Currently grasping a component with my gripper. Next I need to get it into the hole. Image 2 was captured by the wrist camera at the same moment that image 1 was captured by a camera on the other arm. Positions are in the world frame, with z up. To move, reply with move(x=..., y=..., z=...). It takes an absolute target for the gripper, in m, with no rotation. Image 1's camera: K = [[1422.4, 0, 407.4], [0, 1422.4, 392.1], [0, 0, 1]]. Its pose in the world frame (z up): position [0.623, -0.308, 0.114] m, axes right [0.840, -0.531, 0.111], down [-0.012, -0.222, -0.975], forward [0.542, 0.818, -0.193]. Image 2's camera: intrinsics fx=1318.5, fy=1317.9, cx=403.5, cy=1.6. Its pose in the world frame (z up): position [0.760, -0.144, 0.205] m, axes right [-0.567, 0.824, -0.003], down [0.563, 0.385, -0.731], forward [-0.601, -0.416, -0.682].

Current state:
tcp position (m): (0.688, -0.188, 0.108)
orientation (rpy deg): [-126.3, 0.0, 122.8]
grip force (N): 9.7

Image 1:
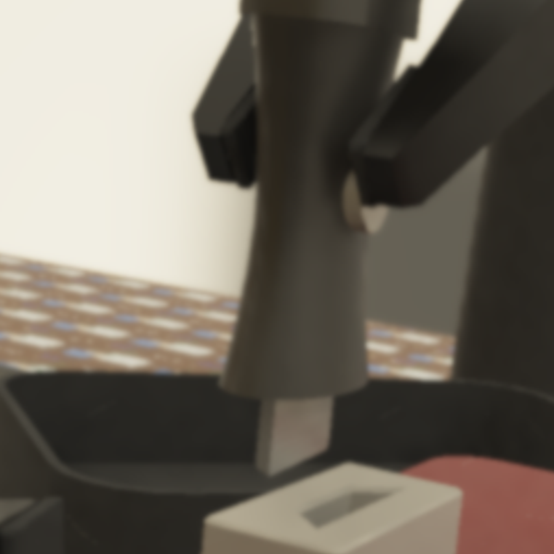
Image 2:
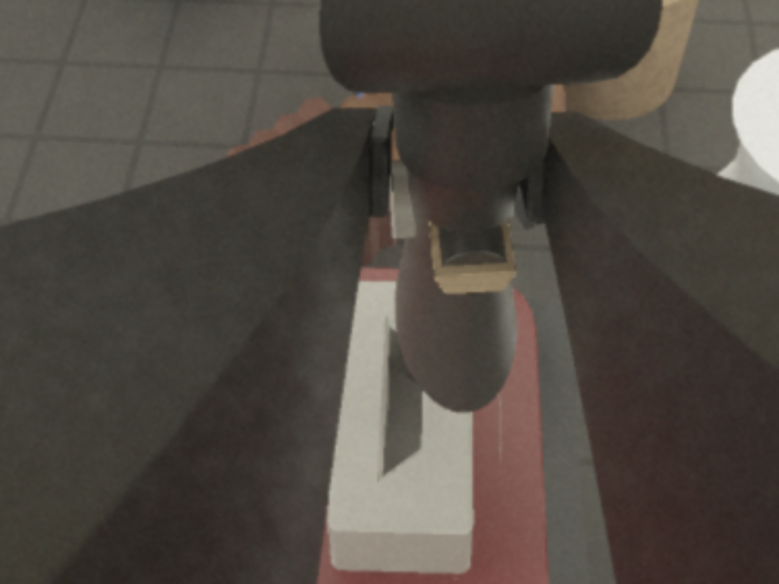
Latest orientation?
[-126.3, 0.0, 122.8]
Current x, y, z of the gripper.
(0.688, -0.188, 0.108)
